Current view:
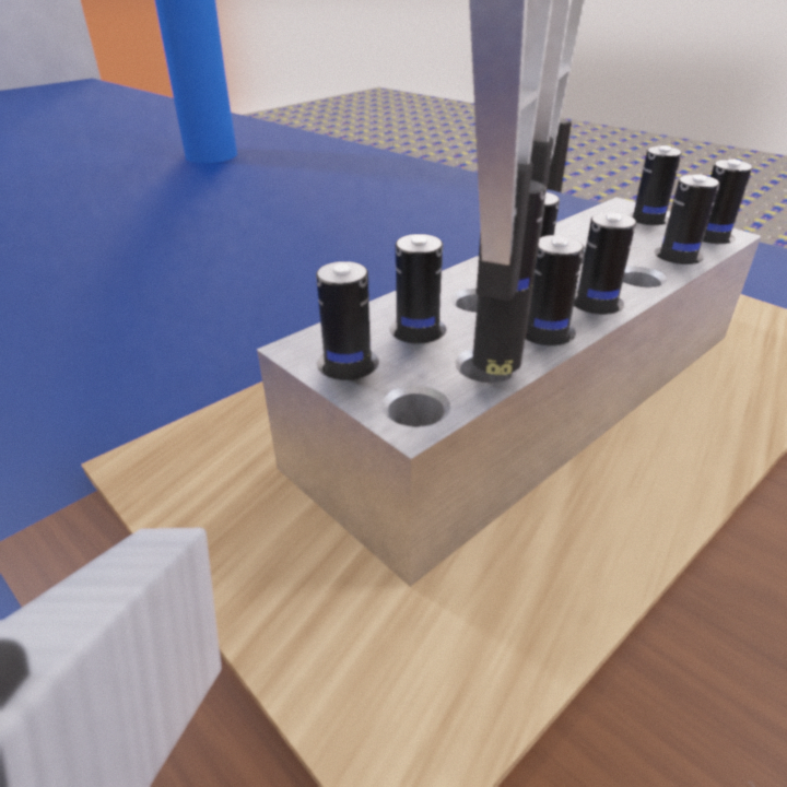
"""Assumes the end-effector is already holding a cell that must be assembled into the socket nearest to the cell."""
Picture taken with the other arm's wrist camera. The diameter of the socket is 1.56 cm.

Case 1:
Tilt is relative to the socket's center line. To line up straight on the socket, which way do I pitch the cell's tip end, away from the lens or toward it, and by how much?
Away from the lens, 4°

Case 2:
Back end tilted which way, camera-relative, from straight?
Away from the camera.

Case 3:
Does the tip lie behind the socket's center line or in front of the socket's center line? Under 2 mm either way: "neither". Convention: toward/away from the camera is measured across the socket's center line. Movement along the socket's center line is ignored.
In front

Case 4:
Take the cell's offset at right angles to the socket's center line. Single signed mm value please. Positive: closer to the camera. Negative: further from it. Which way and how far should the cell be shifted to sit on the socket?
-4

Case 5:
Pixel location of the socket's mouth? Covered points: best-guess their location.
[486, 364]

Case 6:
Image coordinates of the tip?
[496, 362]

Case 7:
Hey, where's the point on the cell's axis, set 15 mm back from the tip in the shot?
[501, 315]

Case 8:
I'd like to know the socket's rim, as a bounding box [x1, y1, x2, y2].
[460, 350, 513, 379]

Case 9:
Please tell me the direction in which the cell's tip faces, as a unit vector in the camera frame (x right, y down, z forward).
[-0.01, 0.84, 0.54]

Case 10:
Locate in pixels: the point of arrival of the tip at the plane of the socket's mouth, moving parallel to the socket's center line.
[495, 372]

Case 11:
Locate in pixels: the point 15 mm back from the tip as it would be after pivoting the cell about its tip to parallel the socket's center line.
[501, 316]
